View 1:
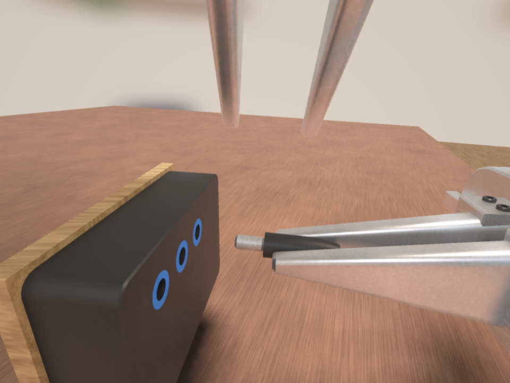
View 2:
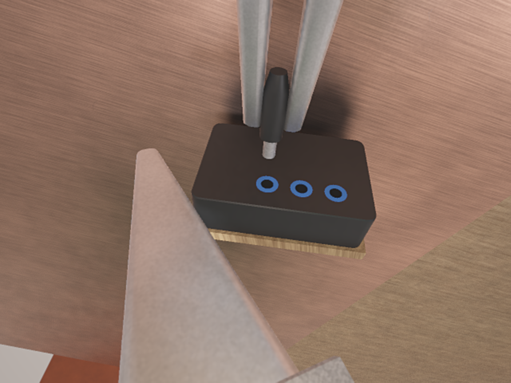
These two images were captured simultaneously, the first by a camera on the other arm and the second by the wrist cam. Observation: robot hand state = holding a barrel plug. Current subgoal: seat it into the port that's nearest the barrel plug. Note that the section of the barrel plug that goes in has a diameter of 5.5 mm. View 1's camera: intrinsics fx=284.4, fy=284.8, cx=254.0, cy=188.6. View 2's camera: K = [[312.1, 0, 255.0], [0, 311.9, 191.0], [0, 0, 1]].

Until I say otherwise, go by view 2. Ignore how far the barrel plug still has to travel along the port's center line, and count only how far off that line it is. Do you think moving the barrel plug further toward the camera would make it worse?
No
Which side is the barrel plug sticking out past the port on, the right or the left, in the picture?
left
